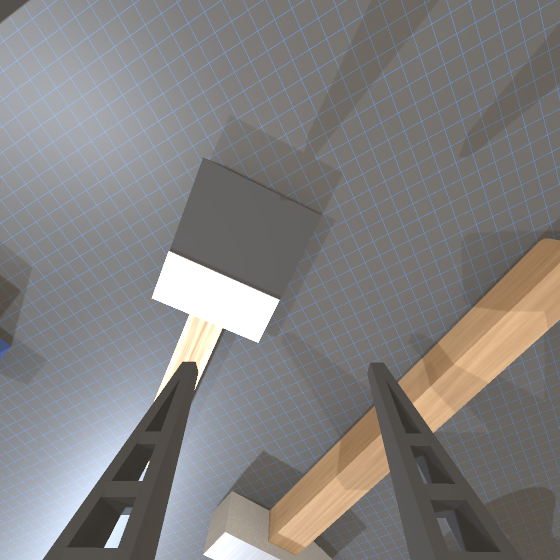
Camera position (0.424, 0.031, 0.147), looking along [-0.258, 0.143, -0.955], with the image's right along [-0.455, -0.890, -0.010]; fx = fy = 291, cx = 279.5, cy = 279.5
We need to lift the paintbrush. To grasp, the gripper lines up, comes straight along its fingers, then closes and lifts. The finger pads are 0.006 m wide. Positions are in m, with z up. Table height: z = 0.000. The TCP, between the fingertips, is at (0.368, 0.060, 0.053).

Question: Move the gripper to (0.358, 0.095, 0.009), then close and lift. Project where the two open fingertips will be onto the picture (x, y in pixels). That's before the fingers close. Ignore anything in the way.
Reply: (173, 359) and (291, 359)

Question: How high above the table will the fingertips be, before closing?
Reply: 0.009 m

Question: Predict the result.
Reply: A finger hits the paintbrush on the way in.

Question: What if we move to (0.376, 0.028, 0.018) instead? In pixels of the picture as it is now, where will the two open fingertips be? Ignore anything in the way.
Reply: (266, 283) and (405, 284)

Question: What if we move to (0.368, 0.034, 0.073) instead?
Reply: (250, 373) and (469, 374)

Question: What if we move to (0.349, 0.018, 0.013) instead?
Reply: (309, 317) and (437, 317)

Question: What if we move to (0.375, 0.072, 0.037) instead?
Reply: (173, 343) and (324, 343)
